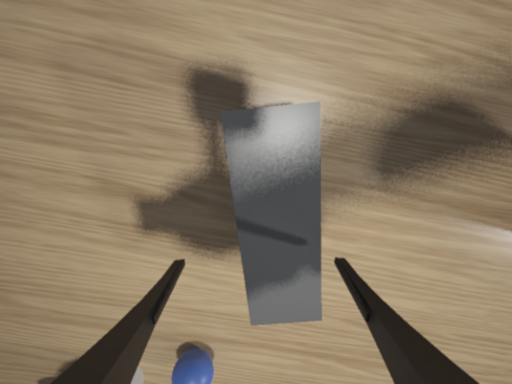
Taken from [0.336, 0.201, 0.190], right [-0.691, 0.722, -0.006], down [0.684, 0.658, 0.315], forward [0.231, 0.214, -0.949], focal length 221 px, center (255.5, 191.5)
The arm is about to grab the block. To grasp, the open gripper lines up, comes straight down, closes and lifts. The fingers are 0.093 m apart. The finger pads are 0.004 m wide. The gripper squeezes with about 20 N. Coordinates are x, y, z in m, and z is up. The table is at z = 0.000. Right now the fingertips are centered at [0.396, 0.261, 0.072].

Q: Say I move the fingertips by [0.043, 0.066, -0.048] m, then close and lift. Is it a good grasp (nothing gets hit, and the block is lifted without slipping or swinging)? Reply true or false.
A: false
